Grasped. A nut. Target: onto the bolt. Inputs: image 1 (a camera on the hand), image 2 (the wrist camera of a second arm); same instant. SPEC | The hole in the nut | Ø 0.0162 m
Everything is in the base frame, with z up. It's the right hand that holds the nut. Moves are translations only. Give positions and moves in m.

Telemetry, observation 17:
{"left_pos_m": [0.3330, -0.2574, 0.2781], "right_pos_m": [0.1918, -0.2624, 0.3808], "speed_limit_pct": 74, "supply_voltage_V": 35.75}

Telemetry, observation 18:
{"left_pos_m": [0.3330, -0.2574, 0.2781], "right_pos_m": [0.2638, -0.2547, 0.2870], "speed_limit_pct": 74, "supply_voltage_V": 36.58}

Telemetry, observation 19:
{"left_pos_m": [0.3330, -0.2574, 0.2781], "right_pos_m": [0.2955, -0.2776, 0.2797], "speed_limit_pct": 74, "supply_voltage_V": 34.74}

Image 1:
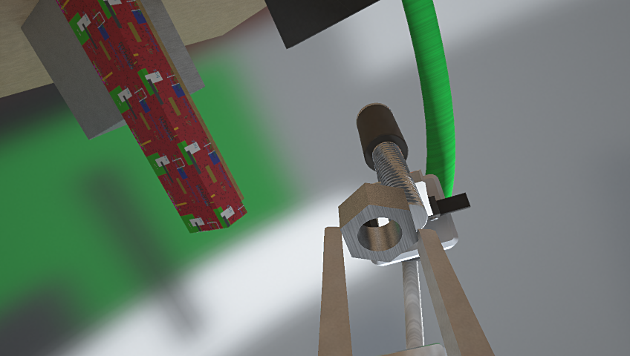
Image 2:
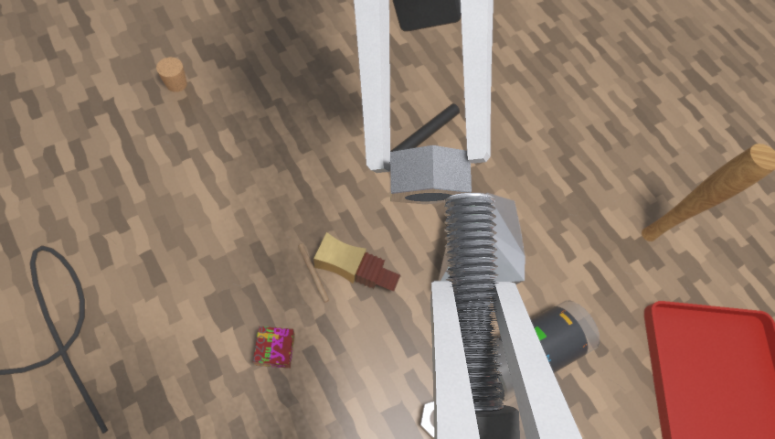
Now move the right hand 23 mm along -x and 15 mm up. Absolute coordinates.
[0.2725, -0.2776, 0.2947]
